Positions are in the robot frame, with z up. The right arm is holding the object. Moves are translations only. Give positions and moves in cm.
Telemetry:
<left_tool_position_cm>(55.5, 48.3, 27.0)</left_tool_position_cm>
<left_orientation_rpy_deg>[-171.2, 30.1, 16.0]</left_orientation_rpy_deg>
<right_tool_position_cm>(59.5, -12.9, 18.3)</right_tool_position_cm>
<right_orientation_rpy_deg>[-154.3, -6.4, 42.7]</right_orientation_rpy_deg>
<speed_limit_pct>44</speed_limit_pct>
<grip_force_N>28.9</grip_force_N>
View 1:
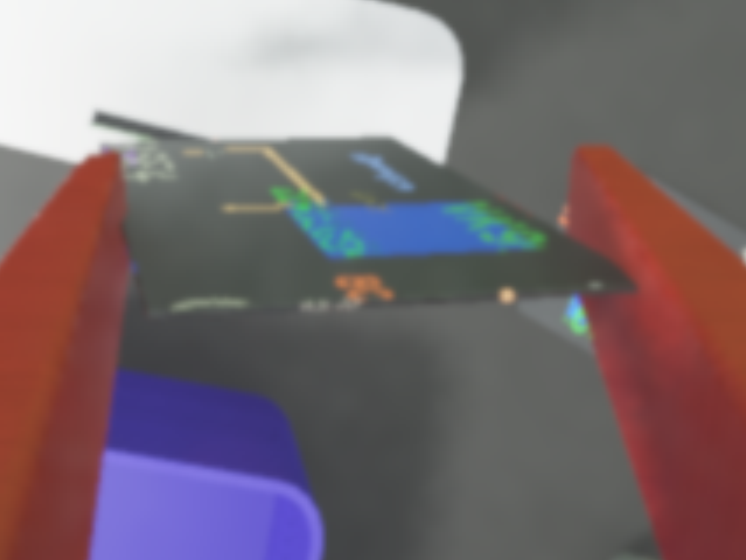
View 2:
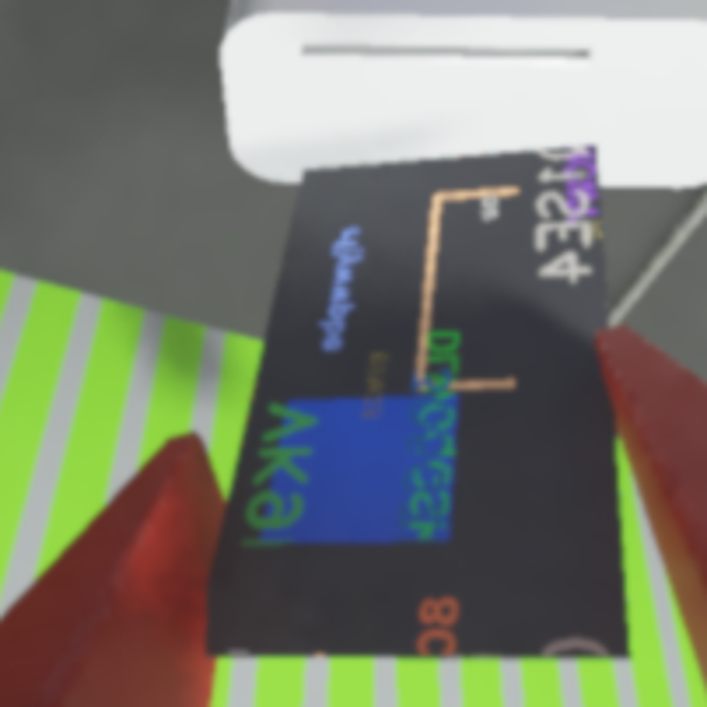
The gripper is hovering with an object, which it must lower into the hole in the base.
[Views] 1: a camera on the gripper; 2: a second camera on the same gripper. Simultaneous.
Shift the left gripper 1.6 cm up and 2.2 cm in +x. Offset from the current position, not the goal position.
(2.2, 0.0, 1.6)
